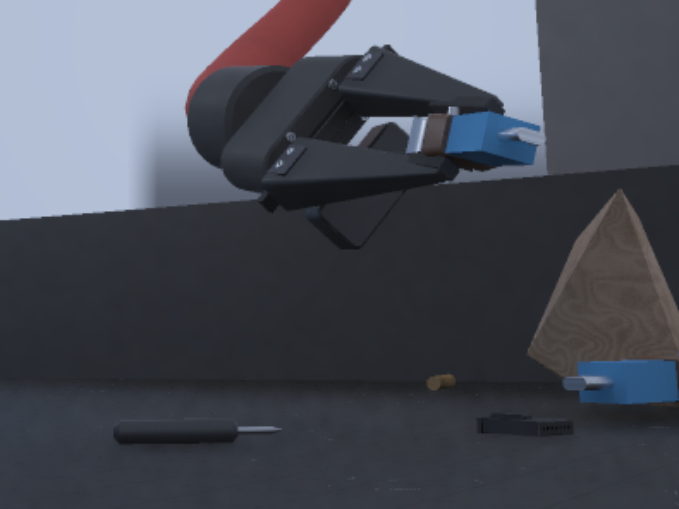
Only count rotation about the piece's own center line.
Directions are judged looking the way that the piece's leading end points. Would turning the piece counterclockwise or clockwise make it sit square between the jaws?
counterclockwise
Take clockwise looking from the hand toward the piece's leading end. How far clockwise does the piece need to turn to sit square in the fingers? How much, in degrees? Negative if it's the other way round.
-27
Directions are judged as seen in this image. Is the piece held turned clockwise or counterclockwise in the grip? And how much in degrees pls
counterclockwise, 27°
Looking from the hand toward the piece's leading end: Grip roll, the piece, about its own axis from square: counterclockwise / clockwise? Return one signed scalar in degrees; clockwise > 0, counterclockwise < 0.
27
